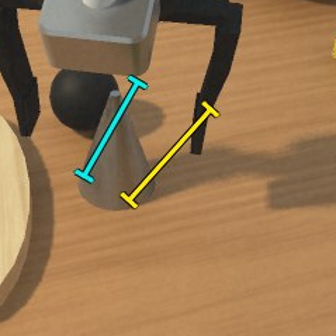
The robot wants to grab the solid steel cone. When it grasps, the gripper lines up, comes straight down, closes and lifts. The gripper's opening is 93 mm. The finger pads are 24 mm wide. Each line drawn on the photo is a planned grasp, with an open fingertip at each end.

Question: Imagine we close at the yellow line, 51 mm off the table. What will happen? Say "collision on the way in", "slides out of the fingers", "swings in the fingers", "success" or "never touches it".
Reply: never touches it
